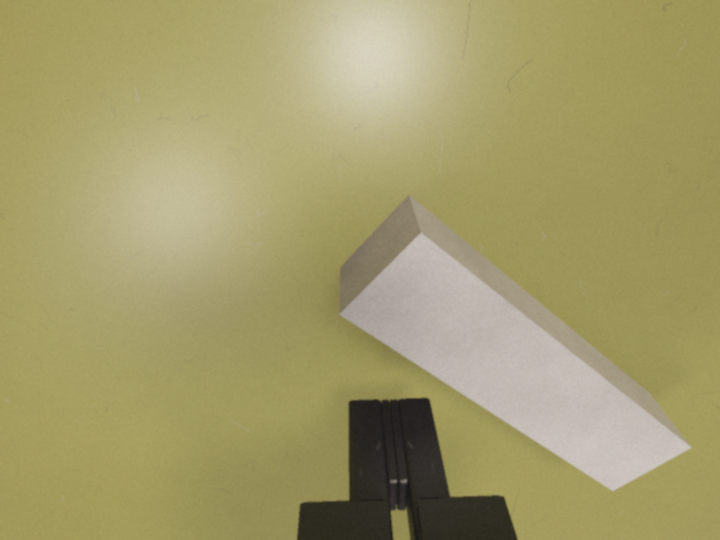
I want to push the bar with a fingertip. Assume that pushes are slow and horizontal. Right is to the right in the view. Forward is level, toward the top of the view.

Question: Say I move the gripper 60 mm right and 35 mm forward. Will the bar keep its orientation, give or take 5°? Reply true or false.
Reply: false

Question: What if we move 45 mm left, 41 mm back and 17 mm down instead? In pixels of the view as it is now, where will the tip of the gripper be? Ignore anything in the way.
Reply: [265, 454]

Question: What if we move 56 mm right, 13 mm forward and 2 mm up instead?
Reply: [581, 386]

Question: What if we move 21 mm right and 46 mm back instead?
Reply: [443, 498]
